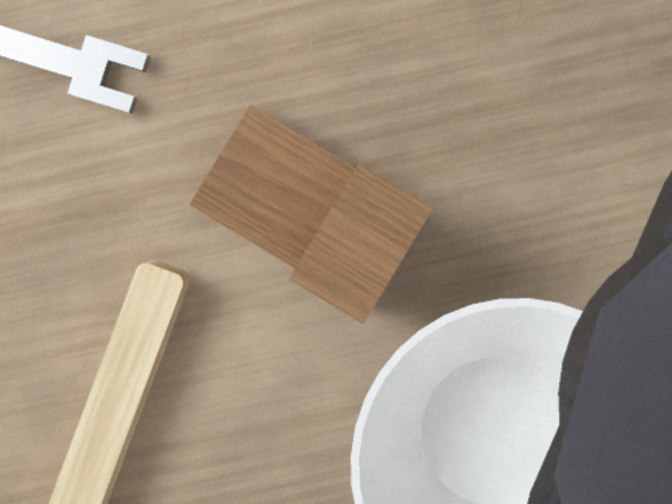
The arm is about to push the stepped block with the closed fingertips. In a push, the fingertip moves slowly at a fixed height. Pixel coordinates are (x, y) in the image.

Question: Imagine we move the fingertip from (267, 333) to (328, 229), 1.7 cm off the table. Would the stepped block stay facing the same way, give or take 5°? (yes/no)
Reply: yes
